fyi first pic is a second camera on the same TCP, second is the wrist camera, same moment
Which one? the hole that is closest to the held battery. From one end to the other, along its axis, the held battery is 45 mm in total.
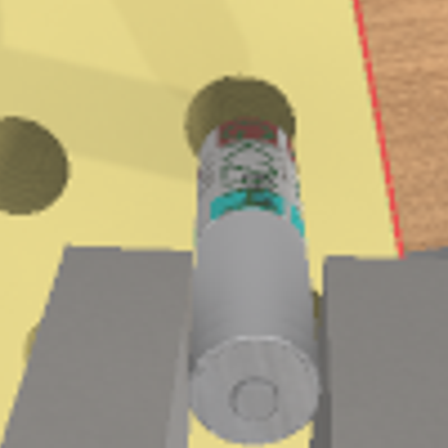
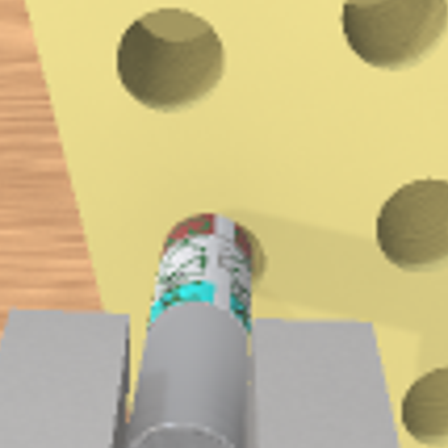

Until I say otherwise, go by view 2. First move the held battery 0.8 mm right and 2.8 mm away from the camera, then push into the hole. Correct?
Not yet. Swing the held battery's rear end 2° right, pivoting on its tip. Then make that move, and slide it straight in.
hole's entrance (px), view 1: (240, 127)
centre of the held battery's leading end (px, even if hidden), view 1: (247, 161)
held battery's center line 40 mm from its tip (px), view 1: (254, 366)
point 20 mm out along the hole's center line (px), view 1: (233, 209)
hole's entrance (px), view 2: (214, 264)
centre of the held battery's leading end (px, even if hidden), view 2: (207, 254)
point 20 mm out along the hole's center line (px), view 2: (214, 348)
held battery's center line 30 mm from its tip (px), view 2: (191, 390)
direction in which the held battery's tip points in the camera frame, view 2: [0.18, -0.36, 0.92]
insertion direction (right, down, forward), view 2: [0.13, -0.36, 0.92]
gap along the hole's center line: 2.9 mm
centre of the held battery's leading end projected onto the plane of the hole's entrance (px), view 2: (207, 243)
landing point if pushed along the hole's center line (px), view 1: (248, 150)

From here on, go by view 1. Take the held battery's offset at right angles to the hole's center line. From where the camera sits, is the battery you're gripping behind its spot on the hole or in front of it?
Behind
